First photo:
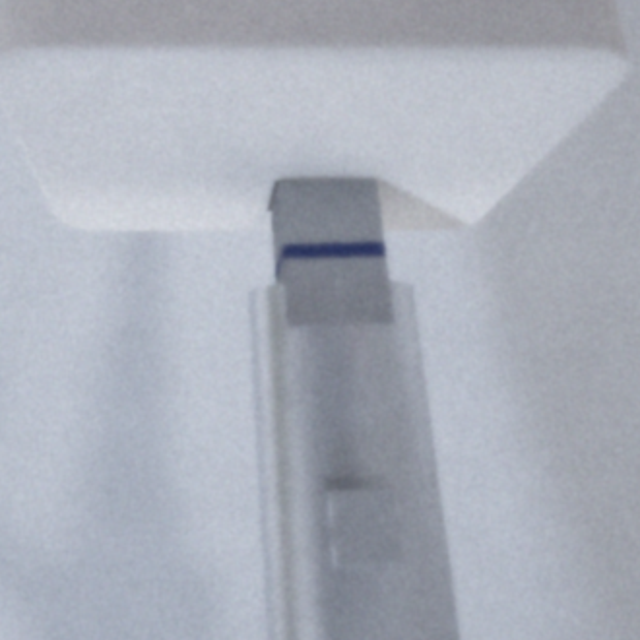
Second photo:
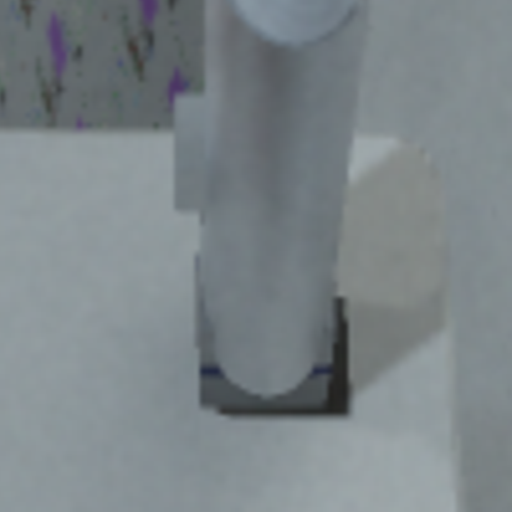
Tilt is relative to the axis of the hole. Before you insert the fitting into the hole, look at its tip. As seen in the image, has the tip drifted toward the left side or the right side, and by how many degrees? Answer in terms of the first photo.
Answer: The left side, 2 degrees
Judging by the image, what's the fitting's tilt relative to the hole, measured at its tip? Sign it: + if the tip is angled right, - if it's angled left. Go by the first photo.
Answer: -2°
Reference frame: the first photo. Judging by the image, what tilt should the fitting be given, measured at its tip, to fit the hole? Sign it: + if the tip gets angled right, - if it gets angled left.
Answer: 2°
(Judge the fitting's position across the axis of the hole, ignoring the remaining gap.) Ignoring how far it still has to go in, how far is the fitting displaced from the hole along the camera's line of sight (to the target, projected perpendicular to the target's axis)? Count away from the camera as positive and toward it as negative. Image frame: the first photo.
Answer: -1.2 mm
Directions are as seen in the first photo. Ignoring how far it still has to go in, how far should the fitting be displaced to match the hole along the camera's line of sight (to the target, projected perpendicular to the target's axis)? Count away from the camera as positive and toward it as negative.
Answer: +1.2 mm
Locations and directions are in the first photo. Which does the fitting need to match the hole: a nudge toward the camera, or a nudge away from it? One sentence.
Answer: It needs a nudge away from the camera.
